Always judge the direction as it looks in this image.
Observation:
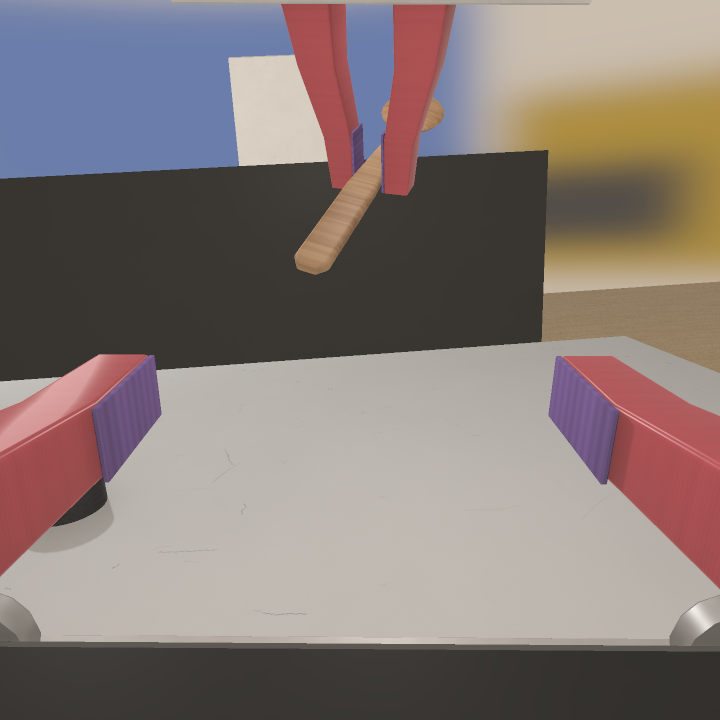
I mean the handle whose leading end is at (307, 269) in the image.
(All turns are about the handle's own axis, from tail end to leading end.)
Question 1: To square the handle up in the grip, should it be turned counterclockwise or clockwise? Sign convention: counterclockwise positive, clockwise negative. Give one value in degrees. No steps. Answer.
10
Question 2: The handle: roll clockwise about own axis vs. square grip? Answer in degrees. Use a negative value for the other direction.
10
